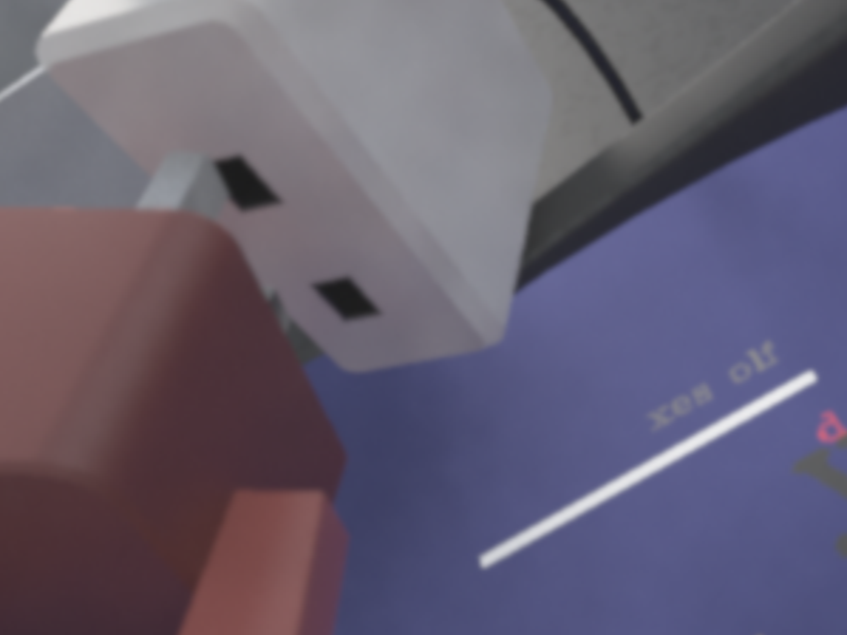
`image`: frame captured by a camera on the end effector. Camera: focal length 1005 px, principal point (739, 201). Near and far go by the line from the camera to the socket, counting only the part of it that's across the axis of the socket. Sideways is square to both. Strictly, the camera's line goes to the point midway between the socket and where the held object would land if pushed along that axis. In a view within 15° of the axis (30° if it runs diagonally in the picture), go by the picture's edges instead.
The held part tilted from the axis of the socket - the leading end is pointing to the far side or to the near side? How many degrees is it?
0 degrees
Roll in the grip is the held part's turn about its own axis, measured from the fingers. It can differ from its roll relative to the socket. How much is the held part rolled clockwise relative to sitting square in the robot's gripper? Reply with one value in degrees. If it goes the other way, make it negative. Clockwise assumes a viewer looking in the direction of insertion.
0
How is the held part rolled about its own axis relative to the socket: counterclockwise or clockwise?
Clockwise
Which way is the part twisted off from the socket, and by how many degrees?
Clockwise, 17°
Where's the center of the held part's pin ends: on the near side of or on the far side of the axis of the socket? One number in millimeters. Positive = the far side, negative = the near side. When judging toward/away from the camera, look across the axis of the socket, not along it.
-4.1
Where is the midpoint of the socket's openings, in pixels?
(297, 245)
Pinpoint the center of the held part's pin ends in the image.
(236, 240)
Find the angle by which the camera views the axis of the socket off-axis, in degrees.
53 degrees
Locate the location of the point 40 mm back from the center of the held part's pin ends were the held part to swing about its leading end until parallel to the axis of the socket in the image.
(72, 585)
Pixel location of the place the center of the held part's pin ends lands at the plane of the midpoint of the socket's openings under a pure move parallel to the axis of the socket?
(252, 206)
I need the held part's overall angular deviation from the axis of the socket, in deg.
0 degrees
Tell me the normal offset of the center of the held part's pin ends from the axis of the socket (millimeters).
7.5 mm
